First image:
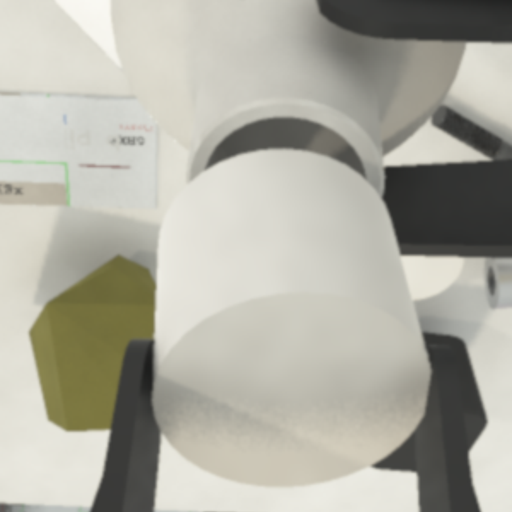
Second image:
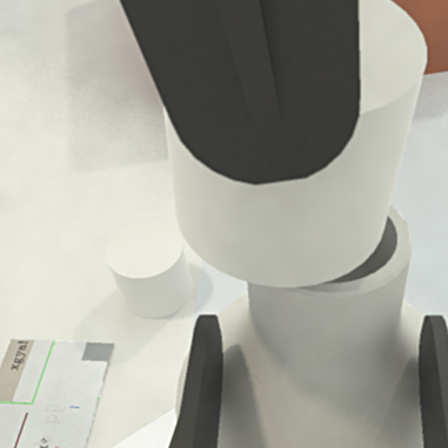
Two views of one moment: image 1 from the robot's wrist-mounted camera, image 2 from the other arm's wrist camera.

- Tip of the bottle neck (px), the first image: (285, 186)
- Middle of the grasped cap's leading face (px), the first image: (276, 249)
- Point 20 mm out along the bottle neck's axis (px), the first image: (281, 285)
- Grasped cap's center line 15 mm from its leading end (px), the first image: (284, 320)
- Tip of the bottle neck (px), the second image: (328, 234)
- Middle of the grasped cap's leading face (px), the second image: (281, 207)
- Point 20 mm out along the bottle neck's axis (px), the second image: (333, 125)
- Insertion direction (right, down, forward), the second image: [-0.03, 0.67, 0.75]
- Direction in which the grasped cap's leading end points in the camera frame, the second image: [-0.10, 0.59, 0.80]
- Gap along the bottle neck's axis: 4.7 mm
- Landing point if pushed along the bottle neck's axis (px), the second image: (282, 230)
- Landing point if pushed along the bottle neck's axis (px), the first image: (277, 227)

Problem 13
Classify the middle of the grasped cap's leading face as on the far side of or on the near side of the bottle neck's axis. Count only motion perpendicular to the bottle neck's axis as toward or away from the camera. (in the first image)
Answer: Far side

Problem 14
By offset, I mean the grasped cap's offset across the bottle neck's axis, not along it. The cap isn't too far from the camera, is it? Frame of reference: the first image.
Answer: Yes, it is.

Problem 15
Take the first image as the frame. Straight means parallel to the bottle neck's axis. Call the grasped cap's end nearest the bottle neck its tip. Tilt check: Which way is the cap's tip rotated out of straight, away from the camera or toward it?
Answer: The tip is rotated 4° away from the camera.

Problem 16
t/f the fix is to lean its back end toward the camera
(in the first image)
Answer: false

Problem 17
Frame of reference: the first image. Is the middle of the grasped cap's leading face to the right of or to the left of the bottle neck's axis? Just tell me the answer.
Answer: Left

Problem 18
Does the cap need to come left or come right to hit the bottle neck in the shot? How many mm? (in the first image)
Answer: Right, 0.9 mm

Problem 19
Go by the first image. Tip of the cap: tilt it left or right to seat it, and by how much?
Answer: Right by 5°

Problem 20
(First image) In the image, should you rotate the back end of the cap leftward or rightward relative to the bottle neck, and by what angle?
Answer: Leftward, 5°

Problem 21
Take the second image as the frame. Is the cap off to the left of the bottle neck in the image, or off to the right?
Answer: It's off to the left.

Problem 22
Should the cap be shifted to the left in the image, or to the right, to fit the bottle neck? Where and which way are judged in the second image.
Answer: It should be shifted to the right.

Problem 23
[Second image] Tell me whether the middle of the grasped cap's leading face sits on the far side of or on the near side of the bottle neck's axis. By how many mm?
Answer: 0.7 mm to the far side

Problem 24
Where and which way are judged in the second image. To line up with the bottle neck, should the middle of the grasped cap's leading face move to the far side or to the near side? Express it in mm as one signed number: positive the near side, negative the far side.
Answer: 0.7

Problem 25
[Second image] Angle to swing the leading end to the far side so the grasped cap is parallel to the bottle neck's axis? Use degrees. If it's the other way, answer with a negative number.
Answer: -5

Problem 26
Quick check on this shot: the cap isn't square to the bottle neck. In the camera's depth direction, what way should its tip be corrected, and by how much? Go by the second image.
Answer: Toward the camera, 5°
